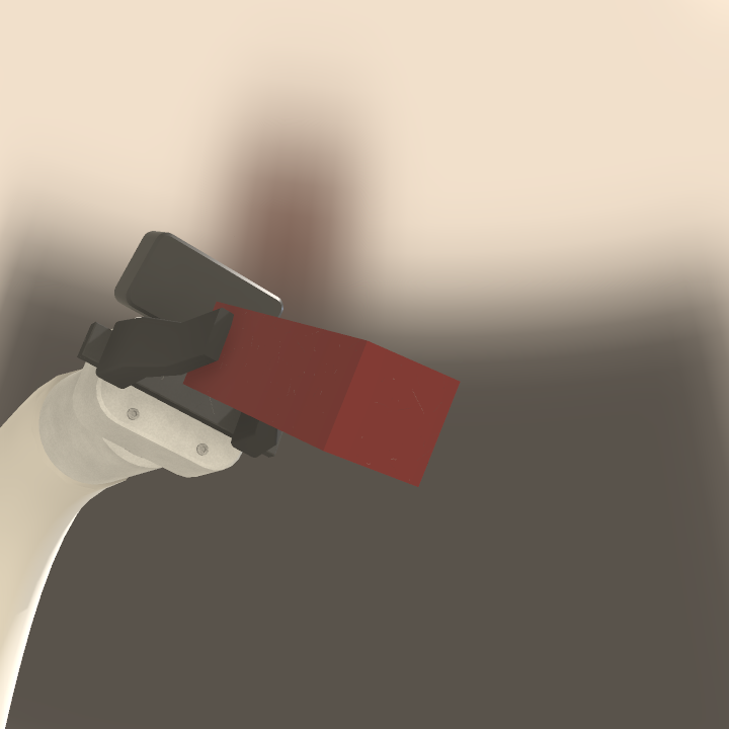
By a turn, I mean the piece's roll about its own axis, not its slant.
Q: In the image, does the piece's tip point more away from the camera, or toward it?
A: toward
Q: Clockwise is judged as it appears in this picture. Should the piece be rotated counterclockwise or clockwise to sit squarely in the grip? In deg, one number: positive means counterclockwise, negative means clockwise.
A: -7
